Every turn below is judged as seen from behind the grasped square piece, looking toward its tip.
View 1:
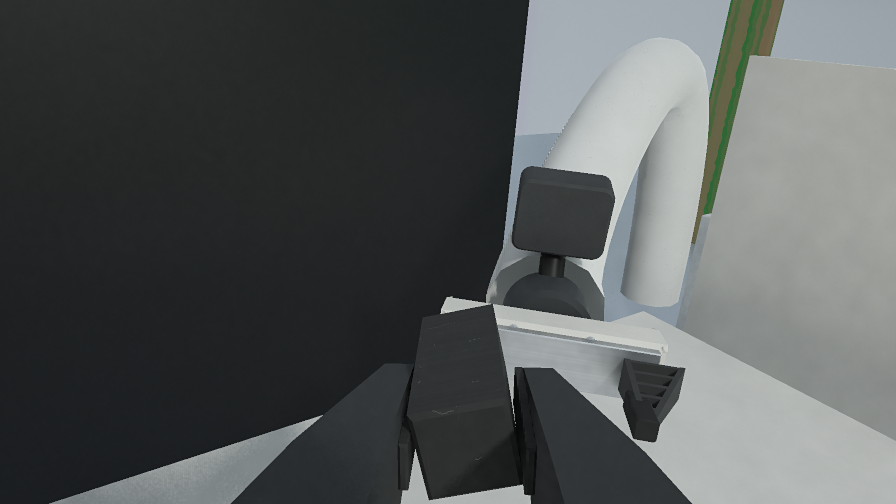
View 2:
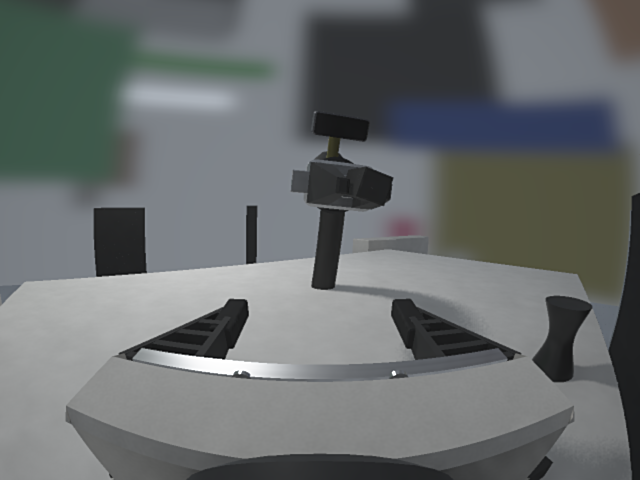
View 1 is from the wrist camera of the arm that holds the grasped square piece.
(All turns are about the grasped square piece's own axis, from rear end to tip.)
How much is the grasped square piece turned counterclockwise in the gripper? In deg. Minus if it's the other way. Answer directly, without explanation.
+13
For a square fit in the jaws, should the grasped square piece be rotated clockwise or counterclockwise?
clockwise
